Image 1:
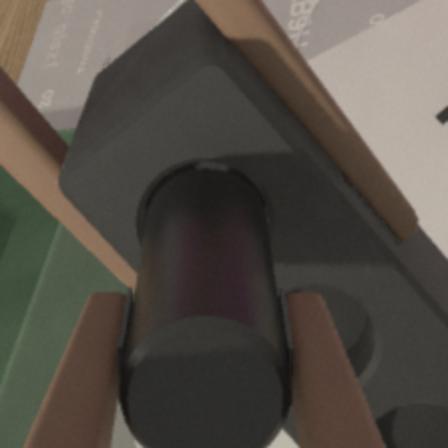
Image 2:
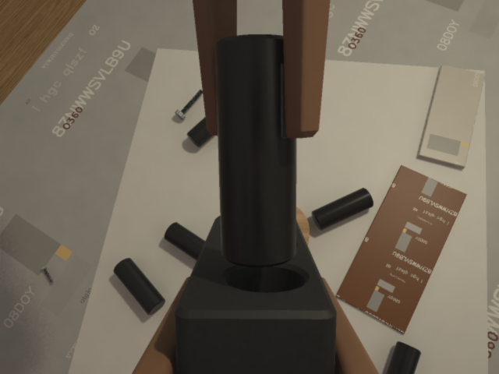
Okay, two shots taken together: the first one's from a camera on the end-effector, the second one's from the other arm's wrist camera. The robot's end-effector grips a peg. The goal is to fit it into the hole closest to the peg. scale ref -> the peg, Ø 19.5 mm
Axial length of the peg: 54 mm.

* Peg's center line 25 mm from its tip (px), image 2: (257, 160)
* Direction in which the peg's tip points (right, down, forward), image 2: [0.02, 0.98, 0.18]
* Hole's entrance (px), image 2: (265, 275)
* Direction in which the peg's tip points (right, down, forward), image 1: [-0.01, -0.20, 0.98]
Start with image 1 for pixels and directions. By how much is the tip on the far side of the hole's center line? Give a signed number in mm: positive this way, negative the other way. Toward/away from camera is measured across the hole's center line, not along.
-2.7
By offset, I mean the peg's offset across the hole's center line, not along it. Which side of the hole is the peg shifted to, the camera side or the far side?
The camera side, 2.7 mm.
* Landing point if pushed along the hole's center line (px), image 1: (206, 208)
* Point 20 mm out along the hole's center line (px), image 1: (206, 277)
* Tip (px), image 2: (258, 255)
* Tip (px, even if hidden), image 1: (206, 223)
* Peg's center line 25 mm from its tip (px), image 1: (206, 290)
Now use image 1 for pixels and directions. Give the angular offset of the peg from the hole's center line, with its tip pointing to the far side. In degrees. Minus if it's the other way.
2
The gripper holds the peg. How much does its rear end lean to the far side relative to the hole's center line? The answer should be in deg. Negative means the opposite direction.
-2
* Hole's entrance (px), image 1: (205, 223)
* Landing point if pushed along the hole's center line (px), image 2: (258, 277)
